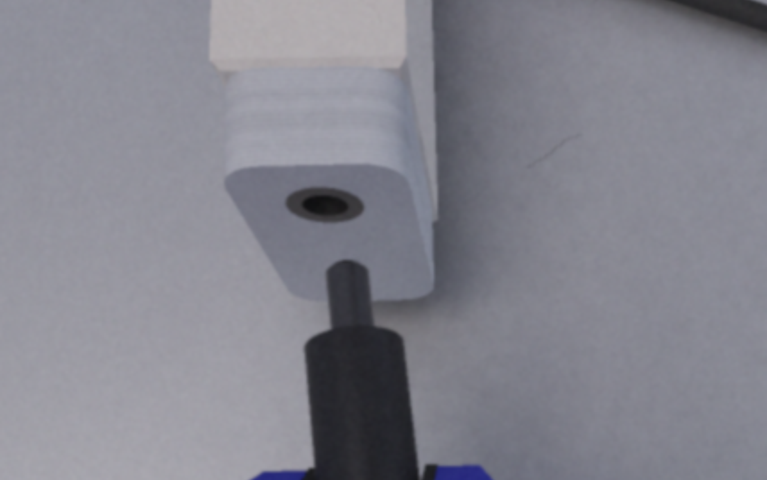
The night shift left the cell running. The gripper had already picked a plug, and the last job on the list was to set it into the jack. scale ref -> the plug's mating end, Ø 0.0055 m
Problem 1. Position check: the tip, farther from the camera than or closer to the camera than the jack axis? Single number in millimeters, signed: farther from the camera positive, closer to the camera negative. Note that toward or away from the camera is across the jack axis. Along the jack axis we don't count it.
-2.9
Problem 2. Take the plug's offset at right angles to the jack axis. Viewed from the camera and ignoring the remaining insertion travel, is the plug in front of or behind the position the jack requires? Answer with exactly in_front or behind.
in_front
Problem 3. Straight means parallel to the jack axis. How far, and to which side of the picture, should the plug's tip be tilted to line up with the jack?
5° to the right
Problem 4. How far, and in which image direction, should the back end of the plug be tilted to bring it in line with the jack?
5° to the left
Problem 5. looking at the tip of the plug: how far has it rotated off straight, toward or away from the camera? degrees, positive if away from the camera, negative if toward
+4°
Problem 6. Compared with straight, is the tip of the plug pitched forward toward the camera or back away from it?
The tip is pitched back away from the camera.
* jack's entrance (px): [325, 205]
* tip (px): [346, 266]
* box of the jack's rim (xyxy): [301, 194, 348, 215]
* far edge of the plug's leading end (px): [346, 273]
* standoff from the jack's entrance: 9.9 mm
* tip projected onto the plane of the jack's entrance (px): [346, 196]
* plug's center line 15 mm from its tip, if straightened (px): [347, 378]
